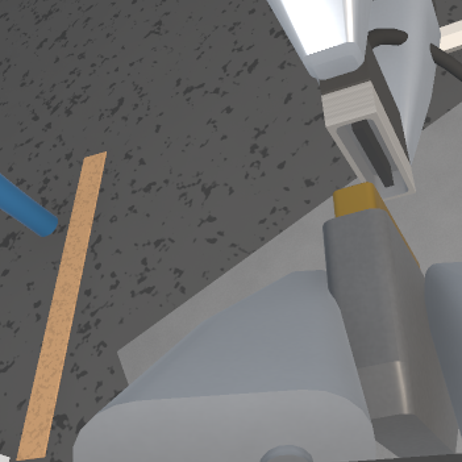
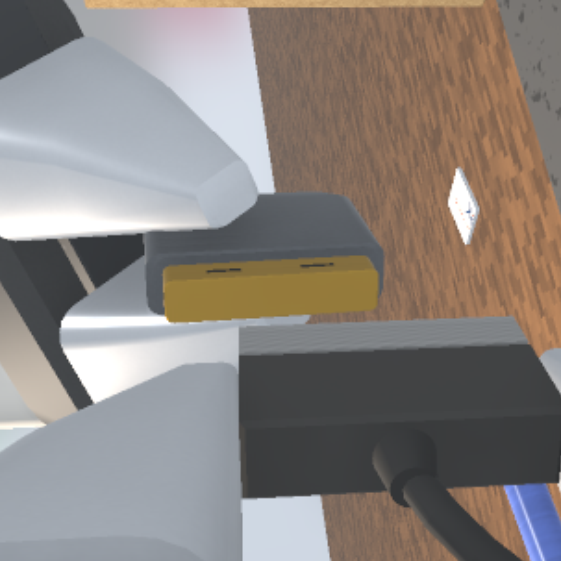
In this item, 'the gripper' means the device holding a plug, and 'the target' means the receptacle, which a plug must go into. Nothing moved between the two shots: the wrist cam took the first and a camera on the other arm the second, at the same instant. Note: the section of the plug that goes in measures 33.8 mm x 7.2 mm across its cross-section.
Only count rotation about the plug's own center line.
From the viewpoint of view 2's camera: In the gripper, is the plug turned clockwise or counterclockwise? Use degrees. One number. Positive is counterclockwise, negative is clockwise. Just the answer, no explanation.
-22.2
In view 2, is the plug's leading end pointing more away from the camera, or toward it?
Toward
